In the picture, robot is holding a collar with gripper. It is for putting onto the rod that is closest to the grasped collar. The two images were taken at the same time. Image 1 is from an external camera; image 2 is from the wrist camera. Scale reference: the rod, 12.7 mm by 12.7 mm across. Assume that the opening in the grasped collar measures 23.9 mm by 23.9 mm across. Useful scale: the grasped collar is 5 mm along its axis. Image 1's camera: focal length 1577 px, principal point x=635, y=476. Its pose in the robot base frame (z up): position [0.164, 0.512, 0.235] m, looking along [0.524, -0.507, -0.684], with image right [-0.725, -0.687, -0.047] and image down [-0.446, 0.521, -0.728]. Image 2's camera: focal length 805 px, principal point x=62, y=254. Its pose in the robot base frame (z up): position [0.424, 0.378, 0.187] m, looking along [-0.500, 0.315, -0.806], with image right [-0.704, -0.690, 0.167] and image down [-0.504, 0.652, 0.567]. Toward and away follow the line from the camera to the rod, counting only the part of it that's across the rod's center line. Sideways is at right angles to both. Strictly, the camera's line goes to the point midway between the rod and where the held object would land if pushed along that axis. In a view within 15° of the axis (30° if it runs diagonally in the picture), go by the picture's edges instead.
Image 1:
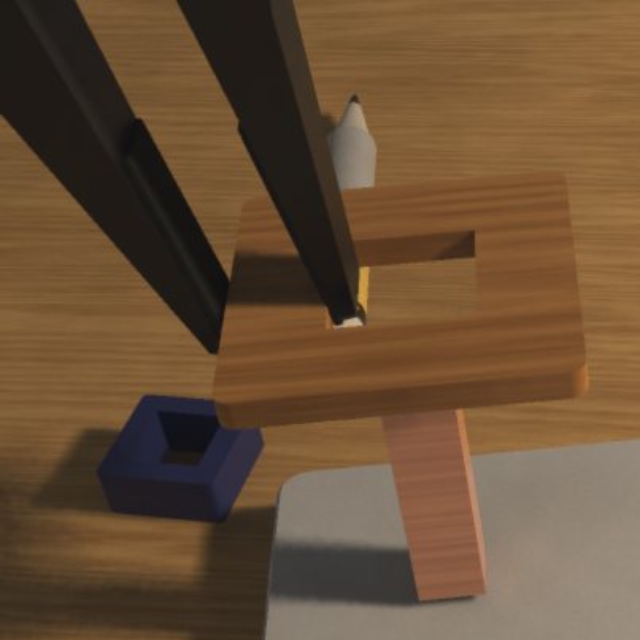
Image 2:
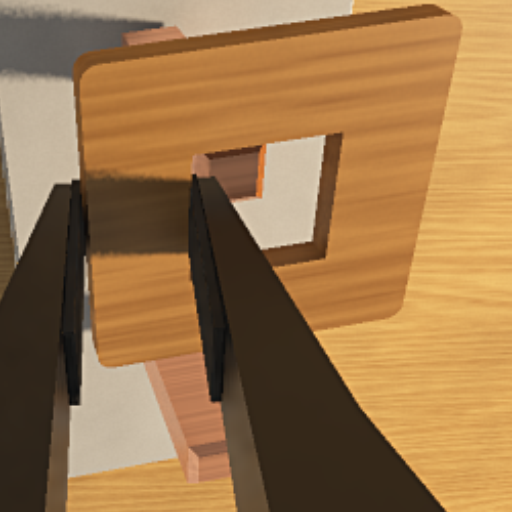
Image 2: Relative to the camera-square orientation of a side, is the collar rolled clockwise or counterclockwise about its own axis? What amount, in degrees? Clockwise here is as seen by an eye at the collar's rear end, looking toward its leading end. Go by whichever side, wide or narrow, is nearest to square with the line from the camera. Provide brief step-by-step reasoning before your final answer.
Across its leading end, its midline runs from x=83, y=220 to x=411, y=167
Square to the camera, that would run from x=113, y=289 to x=402, y=87
So it's rolled about 32° clockwise
Final answer: 32° clockwise
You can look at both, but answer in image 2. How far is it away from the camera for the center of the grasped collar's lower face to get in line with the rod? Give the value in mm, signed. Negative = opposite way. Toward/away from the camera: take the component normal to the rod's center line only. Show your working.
Image 2: leading end at x=250, y=193, rod at x=233, y=178
Image 1: leading end at x=407, y=304, rod at x=409, y=339
Let g be the gap along the axis, d the offset away from image 2's camera, and s the offset to the right in image 2
s ≈ 0.9 mm
In image 2 it looks 3.6 mm out along the axis: 0.6 g + 0.8 d = 3.6
In image 1 it looks 5.7 mm out along the axis: 0.8 g - 0.55 d + 0.25 s = 5.7
Solving: g = 6.6 mm, d = -0.4 mm
Final answer: 0.4
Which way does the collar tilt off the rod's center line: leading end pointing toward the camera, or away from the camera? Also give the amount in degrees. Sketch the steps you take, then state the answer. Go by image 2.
If it were straight, the collar would be seen about 38° from end-on
It's seen about 38° from end-on
Its rear end leans 38 - 38 = 0°
Final answer: 0°
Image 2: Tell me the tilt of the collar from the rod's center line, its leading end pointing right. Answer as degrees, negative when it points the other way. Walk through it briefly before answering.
Leading end at x=250, y=193
10 mm back along its center line: x=274, y=225
If it were straight, that would be at x=273, y=225
The difference has a component of 0.5 px right
At about 6.63 px/mm, that's 0.5 / 6.63 = 0.1 mm
Its rear end leans asin(0.1 / 10) = 1° that way, so its leading end points left
Final answer: -1
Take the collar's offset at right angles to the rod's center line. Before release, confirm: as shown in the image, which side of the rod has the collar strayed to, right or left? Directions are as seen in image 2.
Right
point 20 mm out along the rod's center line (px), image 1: x=391, y=240
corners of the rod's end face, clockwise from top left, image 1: x=383, y=326, x=435, y=321, x=435, y=353, x=382, y=358
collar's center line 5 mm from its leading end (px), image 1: x=402, y=280
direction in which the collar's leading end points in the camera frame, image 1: [0.04, 0.73, 0.68]
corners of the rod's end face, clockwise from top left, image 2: x=209, y=159, x=259, y=152, x=256, y=196, x=208, y=203
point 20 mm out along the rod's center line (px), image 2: x=278, y=242
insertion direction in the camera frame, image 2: [-0.17, -0.57, 0.81]
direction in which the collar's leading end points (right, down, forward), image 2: [-0.17, -0.56, 0.81]
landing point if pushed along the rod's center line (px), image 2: x=236, y=173
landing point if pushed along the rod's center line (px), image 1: x=413, y=336
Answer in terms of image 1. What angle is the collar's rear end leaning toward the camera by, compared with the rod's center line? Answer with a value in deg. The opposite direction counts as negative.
0
